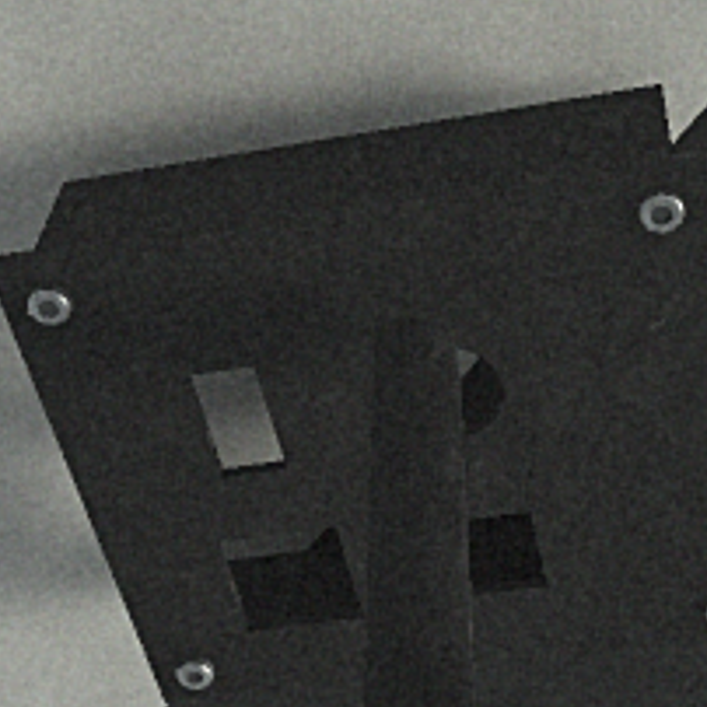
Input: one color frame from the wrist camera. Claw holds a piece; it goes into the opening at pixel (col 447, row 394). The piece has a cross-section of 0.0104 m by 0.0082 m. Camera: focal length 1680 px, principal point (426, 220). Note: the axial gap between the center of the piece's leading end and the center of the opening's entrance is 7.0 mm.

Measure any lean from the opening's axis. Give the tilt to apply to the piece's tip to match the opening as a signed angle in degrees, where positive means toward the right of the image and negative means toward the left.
+3°
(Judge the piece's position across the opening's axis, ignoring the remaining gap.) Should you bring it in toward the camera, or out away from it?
Out away from it
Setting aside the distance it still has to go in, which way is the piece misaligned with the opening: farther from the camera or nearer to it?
Nearer
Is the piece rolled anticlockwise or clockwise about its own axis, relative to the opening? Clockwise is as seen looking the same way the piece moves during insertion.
clockwise
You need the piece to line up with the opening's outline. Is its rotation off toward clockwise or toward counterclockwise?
It's off toward clockwise.
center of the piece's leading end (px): (407, 361)
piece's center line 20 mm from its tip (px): (407, 499)
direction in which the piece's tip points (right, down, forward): [-0.01, -0.53, 0.84]
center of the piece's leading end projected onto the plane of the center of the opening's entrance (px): (410, 320)
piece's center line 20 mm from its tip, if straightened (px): (395, 497)
